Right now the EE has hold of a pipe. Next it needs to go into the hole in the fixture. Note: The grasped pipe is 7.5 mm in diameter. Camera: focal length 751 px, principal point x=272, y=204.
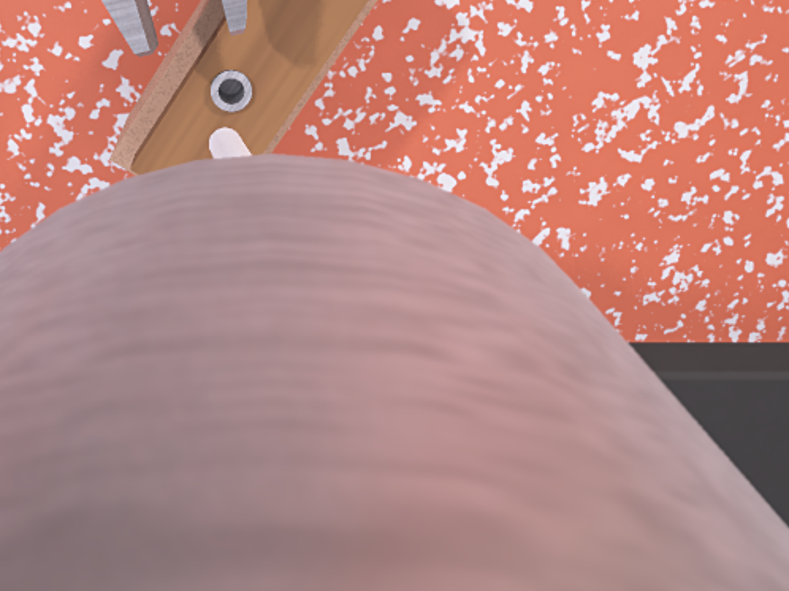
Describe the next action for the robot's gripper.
Swing the pipe's tail end 7 degrees left, pivoting on its tip. Move the pipe 3.7 mm right and 1.1 mm down in the image. Then push it straight in.
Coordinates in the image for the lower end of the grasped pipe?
x=224, y=143
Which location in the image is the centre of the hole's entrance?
x=231, y=91
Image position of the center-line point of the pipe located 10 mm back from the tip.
x=231, y=155
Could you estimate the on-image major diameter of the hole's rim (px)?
26 px
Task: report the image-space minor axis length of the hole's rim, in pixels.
26 px
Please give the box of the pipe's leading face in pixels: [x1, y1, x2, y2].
[208, 127, 240, 159]
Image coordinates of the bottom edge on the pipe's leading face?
x=225, y=159
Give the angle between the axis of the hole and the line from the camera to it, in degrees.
11 degrees
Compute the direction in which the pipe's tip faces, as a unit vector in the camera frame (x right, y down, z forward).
[-0.20, -0.33, 0.92]
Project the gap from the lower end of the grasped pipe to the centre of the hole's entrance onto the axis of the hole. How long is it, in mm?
Hard to tell from nearly end-on: about 64 to 89 mm. A look from the side would settle it.
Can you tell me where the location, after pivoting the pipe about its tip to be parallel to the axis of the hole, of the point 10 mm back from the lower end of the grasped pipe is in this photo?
x=226, y=155
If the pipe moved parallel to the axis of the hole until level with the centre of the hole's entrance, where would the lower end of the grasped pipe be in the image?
x=219, y=88
